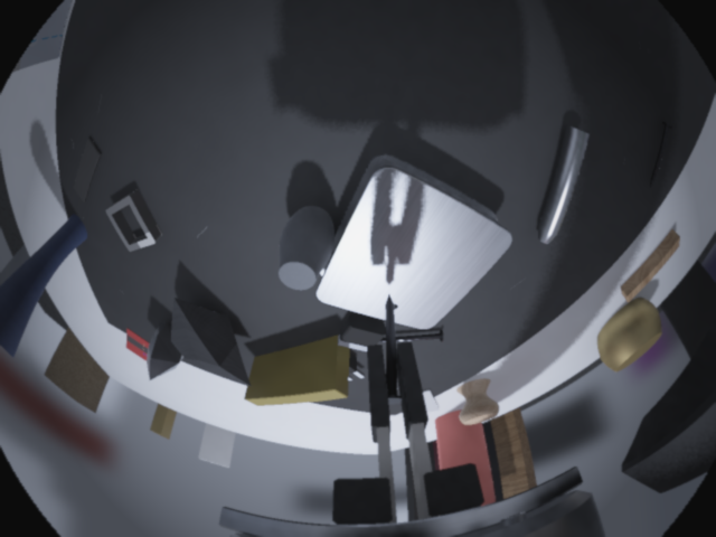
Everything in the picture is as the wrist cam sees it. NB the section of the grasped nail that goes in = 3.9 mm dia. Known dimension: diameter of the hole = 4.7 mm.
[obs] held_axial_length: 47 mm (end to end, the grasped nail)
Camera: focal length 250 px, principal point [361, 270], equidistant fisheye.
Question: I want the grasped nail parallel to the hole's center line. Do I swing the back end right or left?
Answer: Right
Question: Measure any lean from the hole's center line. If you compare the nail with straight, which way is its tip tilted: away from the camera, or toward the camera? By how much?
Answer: Toward the camera, 3 degrees
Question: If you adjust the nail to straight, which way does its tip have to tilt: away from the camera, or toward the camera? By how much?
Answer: Away from the camera, 3 degrees
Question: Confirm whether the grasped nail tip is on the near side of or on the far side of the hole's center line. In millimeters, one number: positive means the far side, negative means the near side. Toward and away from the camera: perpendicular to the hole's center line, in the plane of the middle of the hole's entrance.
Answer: -13.3
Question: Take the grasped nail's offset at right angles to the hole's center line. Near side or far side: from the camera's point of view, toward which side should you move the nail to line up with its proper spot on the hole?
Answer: Far side
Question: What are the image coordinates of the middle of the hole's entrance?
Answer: [393, 306]
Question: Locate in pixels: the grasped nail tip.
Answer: [389, 294]
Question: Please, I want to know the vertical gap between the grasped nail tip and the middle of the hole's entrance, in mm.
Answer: 3.6 mm
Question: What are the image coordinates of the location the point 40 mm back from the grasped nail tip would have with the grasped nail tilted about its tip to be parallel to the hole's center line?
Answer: [397, 378]
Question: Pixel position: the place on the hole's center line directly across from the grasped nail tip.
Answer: [394, 312]
